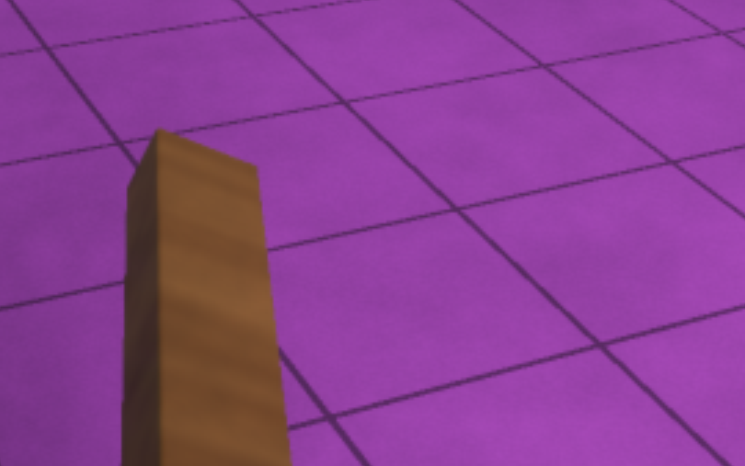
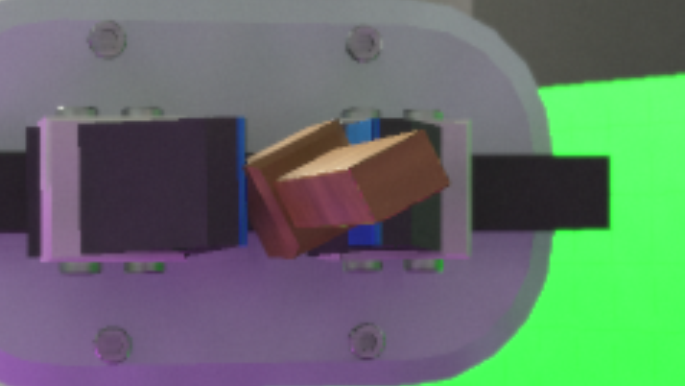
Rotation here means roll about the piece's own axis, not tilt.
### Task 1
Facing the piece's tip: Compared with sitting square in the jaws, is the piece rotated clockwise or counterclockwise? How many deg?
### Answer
Counterclockwise, 27°

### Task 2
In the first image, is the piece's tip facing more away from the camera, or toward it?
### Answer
Away
